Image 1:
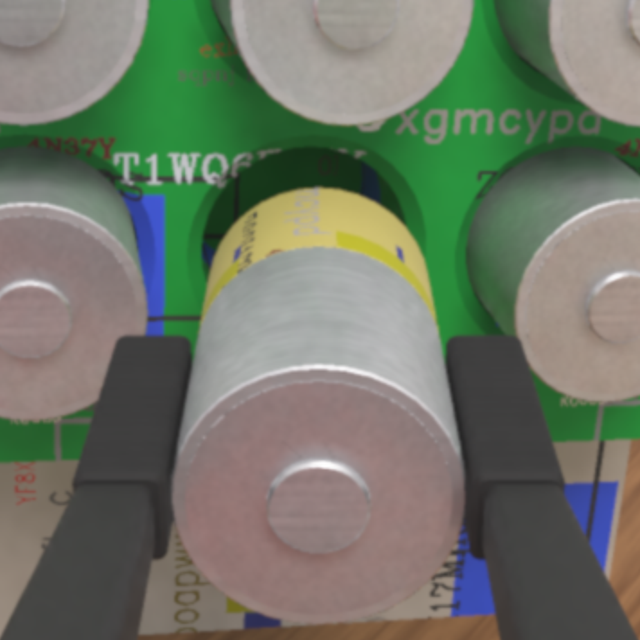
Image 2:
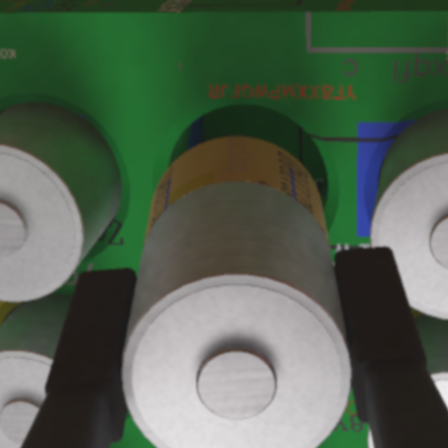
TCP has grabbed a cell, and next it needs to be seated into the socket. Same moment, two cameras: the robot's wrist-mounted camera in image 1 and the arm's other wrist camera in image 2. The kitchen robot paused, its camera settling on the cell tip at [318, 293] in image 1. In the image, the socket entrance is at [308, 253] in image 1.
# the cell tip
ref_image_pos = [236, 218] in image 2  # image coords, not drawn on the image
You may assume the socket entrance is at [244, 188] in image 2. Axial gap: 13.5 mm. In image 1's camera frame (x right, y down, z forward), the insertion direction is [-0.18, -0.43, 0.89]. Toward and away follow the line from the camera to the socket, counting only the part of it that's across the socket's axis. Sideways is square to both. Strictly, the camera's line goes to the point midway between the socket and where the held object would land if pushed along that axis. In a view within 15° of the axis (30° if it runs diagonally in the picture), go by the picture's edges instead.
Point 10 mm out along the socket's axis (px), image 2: [233, 210]
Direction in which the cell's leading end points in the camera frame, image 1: [0.00, -0.43, 0.90]

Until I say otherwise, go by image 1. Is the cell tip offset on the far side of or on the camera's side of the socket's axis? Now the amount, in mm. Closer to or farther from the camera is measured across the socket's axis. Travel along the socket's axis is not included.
0.5 mm to the camera's side
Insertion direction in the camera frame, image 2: [0.18, -0.44, 0.88]
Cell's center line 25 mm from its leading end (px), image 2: [236, 287]

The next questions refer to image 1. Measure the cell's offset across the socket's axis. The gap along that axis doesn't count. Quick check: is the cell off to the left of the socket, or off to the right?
It's off to the left.

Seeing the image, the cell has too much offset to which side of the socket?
The left
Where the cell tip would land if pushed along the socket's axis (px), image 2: [251, 188]
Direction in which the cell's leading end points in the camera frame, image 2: [0.00, -0.43, 0.90]
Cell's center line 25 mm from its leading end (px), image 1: [318, 382]
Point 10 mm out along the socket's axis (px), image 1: [322, 282]
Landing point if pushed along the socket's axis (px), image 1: [299, 254]

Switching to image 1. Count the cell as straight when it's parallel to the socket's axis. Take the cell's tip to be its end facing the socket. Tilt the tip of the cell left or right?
Left

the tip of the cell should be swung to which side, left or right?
left

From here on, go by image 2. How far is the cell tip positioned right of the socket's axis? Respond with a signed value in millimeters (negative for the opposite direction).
1.0

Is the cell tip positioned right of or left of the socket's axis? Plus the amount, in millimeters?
1.0 mm right

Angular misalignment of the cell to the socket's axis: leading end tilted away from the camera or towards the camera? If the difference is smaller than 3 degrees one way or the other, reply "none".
Away
